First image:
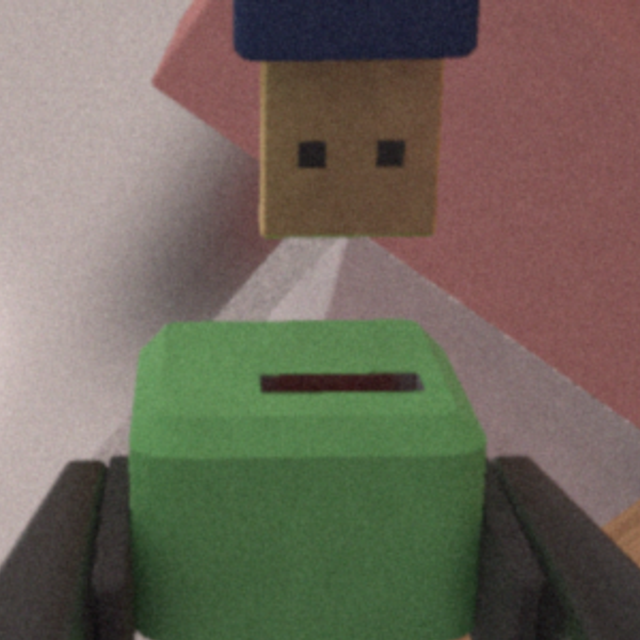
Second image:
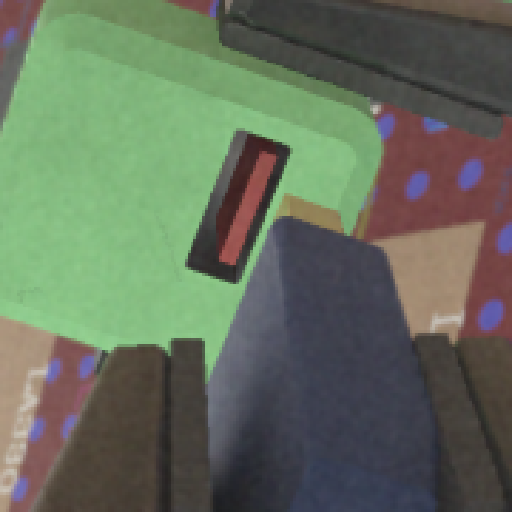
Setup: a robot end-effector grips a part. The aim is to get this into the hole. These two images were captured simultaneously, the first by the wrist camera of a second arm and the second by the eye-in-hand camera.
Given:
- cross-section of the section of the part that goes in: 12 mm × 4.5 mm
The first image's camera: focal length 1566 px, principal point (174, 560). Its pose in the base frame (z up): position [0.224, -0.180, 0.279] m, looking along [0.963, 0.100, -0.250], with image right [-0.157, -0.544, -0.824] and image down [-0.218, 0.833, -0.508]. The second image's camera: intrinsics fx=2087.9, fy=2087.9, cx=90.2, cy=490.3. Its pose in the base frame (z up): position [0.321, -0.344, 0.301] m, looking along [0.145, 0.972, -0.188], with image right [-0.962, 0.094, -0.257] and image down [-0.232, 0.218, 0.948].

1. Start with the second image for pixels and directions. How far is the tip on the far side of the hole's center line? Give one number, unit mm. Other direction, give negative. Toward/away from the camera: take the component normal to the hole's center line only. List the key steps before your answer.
The second image: tip at (283, 274), hole at (237, 208)
The first image: tip at (345, 231), hole at (340, 382)
Let g be the gap along the axis, d the offset away from the second image's camera, and s the offset to the right in the second image
s ≈ 2.8 mm
In the second image it looks 5.3 mm out along the axis: 0.3 g + 0.95 d - 0.03 s = 5.3
In the first image it looks 10.6 mm out along the axis: 0.95 g - 0.17 d - 0.26 s = 10.6
Solving: g = 12.2 mm, d = 1.8 mm
=> +1.8
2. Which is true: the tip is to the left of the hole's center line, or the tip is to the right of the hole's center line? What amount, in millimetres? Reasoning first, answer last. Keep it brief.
Tip at (283, 274), hole at (237, 208)
Gap along the axis ≈ 12.2 mm
Pushed straight in, it lands at (275, 224)
Its miss has a component of 35.7 px to the right
Scale that way ≈ 12.58 px/mm
Offset = 35.7 / 12.58 = 2.8 mm
=> right, 2.8 mm
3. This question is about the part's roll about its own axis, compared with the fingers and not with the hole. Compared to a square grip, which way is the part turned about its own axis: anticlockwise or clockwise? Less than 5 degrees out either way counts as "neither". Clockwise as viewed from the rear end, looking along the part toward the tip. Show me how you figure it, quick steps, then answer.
Across its tip, its midline runs from (255, 265) to (311, 284)
Square in the fingers, that would run from (253, 275) to (313, 273)
So it's rolled about 21° clockwise
=> clockwise
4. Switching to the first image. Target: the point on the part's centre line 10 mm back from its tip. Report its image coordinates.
(350, 83)
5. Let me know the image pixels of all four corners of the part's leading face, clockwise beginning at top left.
(259, 225), (427, 222), (436, 237), (261, 239)
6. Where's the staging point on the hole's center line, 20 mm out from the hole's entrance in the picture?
(348, 110)
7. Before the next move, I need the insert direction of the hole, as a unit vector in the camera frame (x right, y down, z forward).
[0.02, 0.91, 0.41]
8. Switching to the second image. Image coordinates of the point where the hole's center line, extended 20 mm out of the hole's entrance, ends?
(246, 292)
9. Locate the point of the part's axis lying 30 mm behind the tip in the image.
(307, 435)
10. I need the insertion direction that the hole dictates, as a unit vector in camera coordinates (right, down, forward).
[0.03, -0.42, 0.91]
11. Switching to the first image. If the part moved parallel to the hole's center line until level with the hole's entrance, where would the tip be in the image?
(341, 396)
